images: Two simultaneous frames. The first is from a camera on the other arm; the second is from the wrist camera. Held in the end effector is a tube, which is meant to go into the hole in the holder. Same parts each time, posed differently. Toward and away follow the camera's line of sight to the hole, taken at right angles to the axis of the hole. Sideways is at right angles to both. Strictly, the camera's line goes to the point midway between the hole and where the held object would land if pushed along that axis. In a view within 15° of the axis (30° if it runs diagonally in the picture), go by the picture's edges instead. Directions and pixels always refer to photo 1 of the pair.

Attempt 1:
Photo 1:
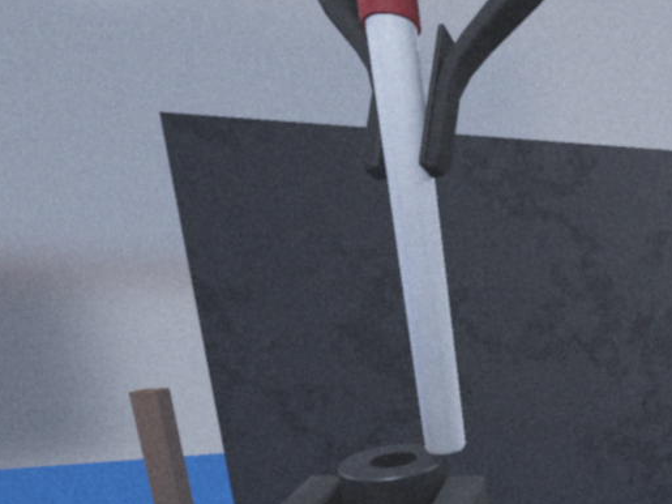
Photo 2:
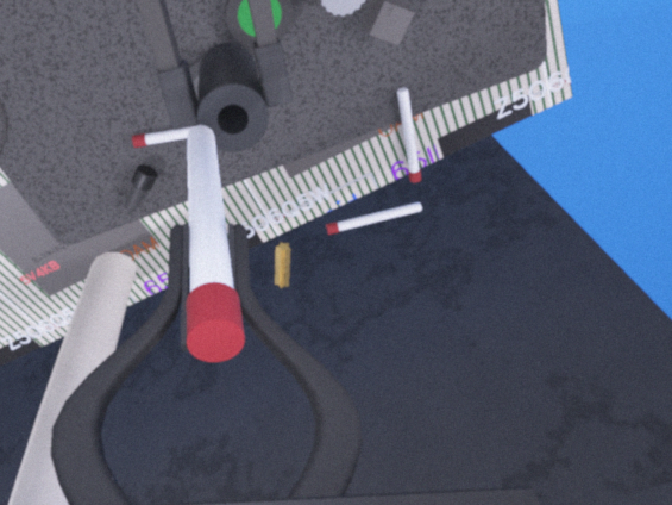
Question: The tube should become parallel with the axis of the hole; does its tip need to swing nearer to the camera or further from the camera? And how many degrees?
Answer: 1° further
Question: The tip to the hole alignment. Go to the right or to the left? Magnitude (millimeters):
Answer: 12.5 mm left

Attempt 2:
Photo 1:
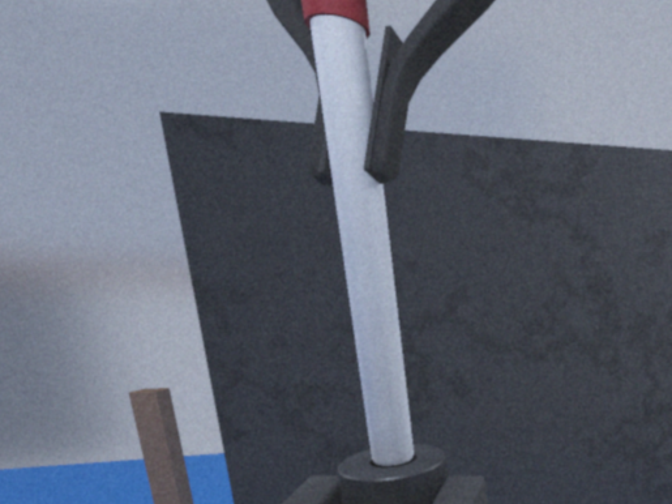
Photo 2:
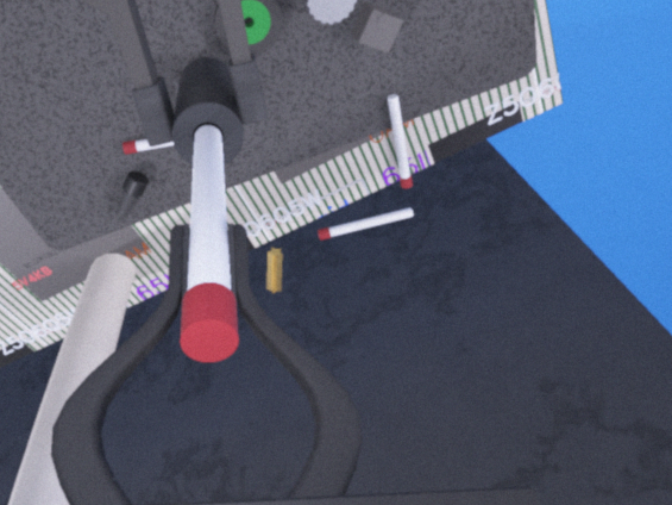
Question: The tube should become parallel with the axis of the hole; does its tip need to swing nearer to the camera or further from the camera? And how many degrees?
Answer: 0°
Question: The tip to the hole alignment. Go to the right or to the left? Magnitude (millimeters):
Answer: 0.0 mm
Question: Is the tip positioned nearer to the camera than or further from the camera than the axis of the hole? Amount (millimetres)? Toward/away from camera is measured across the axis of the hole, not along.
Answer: 0.0 mm

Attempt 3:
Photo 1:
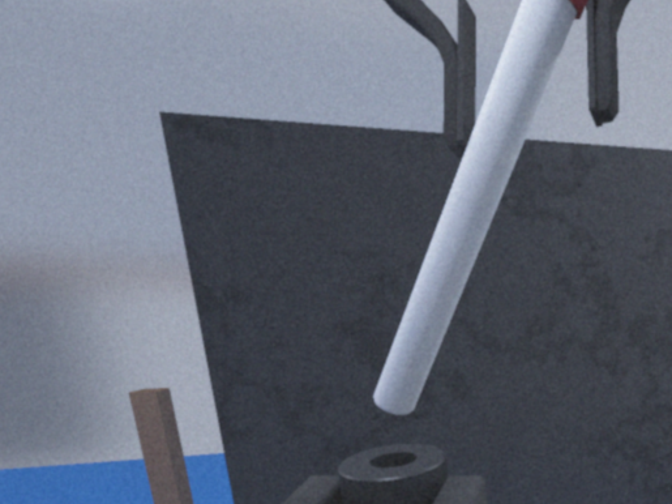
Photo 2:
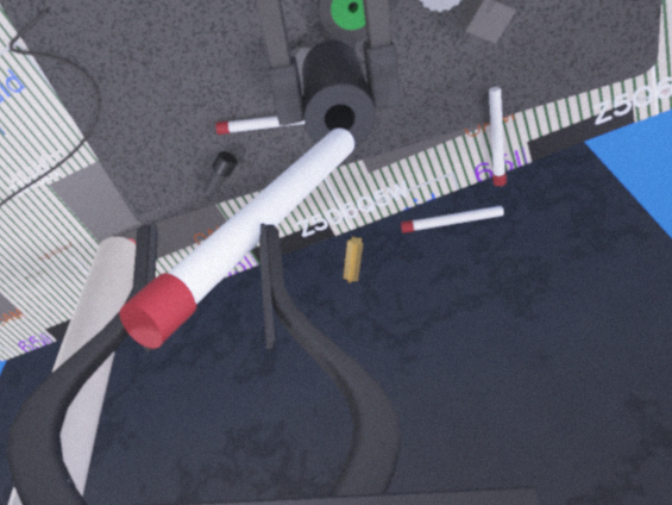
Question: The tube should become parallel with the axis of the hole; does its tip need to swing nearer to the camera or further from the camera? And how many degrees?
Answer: 17° nearer
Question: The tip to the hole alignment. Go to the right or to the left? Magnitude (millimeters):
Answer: 1.4 mm left
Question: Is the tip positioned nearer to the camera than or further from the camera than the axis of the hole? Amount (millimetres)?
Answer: 1.9 mm further

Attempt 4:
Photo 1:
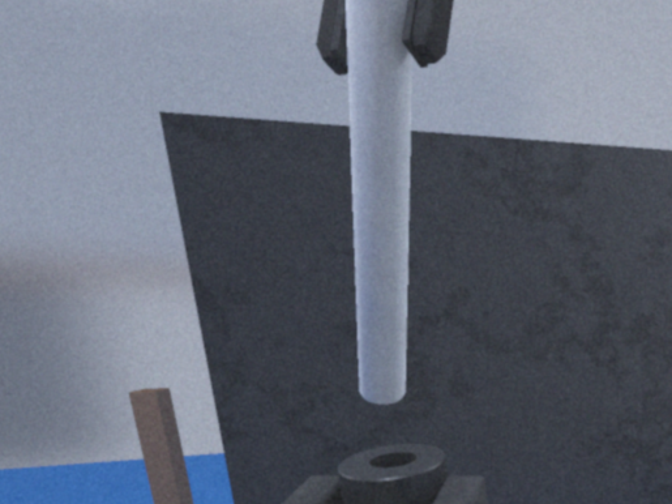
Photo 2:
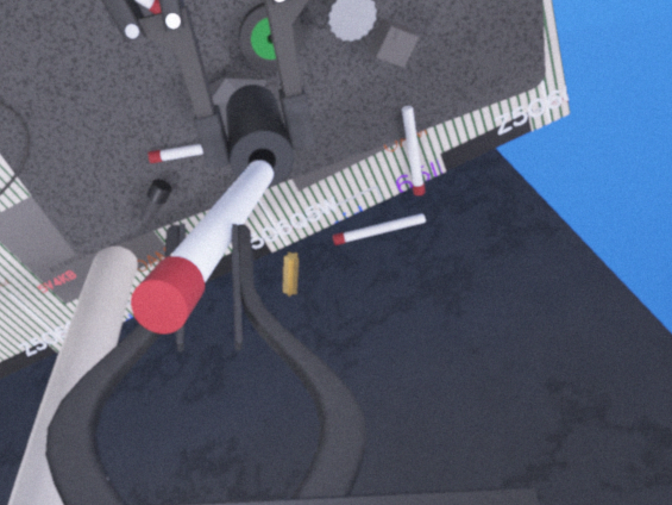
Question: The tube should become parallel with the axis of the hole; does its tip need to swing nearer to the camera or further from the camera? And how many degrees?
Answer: 19° nearer
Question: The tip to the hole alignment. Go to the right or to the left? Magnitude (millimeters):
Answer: 0.5 mm right
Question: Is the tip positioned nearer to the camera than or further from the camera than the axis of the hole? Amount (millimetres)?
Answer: 4.4 mm nearer
